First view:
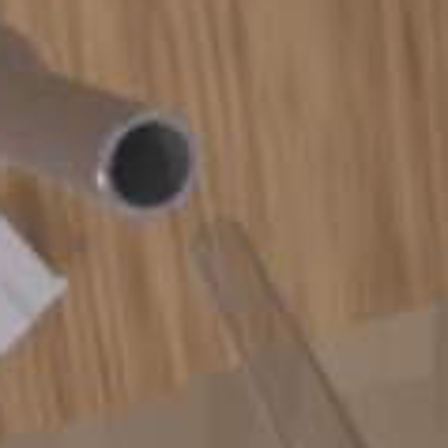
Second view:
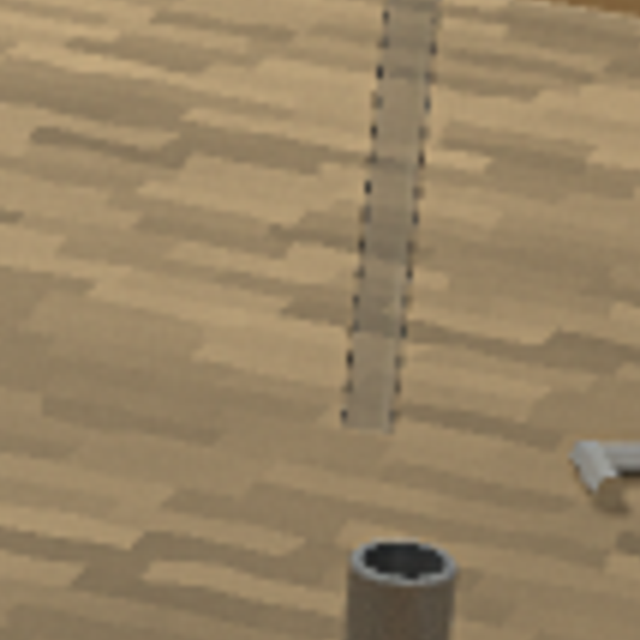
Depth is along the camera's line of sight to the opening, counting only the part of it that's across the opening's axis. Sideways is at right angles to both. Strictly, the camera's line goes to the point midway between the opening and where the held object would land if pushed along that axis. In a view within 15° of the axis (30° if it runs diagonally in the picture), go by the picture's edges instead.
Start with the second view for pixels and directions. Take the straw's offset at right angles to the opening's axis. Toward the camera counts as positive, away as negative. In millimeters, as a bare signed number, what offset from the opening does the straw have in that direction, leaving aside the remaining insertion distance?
-1.7

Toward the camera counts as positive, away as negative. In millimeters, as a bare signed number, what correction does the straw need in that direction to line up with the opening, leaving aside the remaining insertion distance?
1.7

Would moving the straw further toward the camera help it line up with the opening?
Yes

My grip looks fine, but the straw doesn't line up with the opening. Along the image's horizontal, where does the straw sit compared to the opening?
To the left of it.

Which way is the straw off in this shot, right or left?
It's off to the left.

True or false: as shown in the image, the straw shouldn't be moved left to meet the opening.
True

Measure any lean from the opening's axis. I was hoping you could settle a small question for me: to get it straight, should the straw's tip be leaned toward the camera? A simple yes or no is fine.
No
